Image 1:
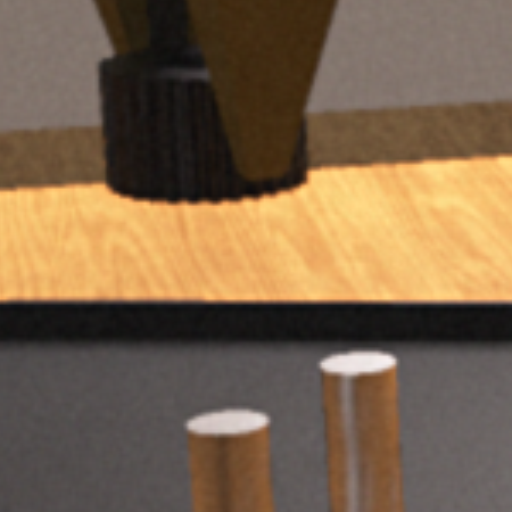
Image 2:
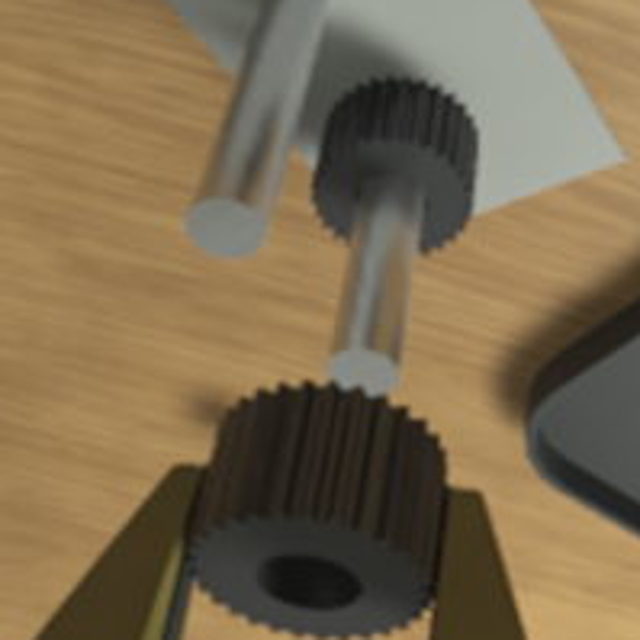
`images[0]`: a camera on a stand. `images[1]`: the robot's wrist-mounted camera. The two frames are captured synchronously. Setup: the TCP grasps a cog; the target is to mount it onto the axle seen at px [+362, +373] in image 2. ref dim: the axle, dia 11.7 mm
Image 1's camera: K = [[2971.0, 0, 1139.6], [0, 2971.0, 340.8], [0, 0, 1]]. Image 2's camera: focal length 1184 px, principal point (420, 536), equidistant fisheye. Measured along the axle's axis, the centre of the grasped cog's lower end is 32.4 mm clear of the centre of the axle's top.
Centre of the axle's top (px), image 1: (358, 363)
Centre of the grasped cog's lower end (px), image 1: (209, 182)
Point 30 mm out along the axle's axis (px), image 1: (347, 180)
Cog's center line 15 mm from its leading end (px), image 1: (202, 86)
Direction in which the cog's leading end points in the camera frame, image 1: [-0.02, 0.96, 0.28]
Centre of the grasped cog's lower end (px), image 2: (332, 454)
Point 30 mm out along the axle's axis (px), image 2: (337, 532)
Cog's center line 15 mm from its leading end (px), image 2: (313, 555)
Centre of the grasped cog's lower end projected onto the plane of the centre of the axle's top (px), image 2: (363, 274)
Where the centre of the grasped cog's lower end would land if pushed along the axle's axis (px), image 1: (223, 385)
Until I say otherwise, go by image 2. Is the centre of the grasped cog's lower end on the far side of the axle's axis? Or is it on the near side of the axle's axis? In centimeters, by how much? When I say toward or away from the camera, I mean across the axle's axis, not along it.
Near side, 2.2 cm
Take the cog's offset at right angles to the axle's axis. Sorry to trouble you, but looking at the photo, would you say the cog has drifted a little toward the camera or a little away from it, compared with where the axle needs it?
toward
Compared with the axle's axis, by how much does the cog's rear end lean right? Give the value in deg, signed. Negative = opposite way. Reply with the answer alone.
-0.8
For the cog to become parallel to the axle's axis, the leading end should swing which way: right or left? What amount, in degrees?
Left, 0.8°
